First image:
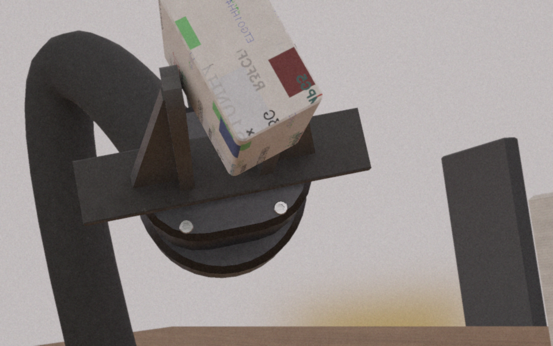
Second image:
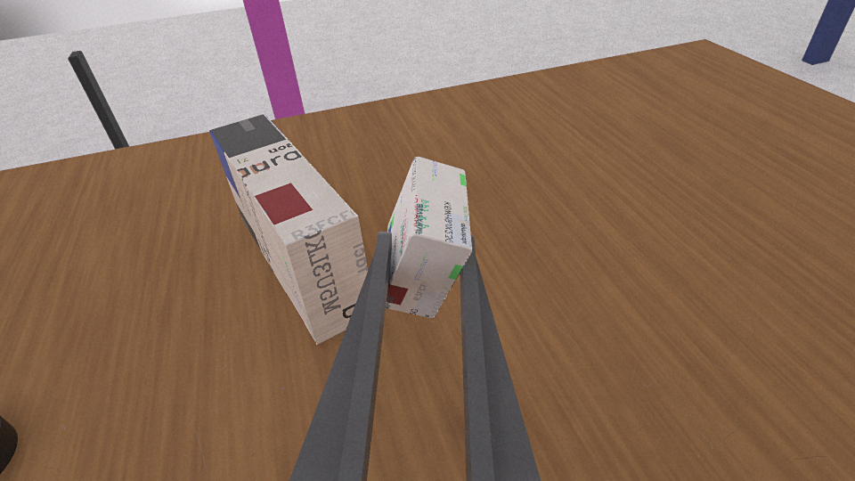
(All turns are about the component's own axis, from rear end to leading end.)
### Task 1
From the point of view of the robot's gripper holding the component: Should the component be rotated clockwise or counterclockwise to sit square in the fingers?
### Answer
counterclockwise
